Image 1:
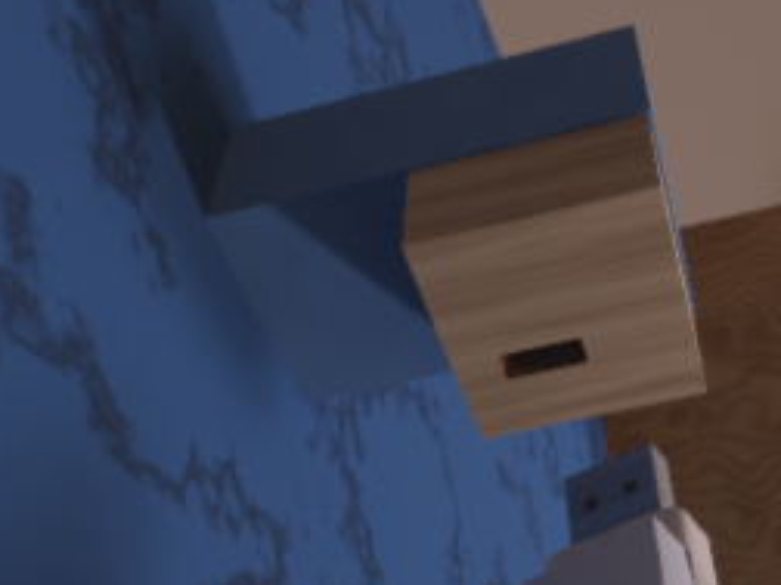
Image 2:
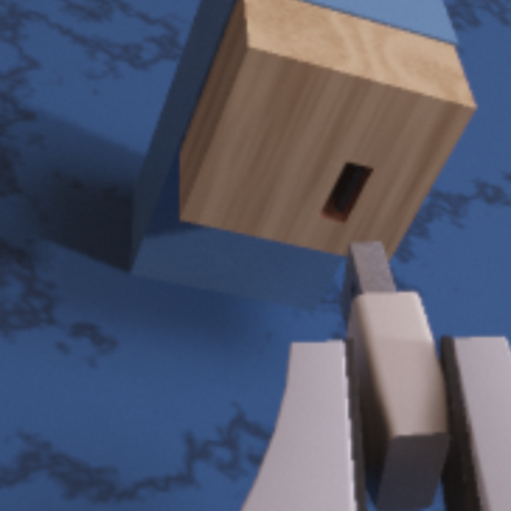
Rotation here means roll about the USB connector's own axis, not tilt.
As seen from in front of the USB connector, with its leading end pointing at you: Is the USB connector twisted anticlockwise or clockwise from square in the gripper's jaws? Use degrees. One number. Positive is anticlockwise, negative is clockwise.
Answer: 6

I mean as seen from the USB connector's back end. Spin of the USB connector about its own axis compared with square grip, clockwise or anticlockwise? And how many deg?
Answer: 6° clockwise
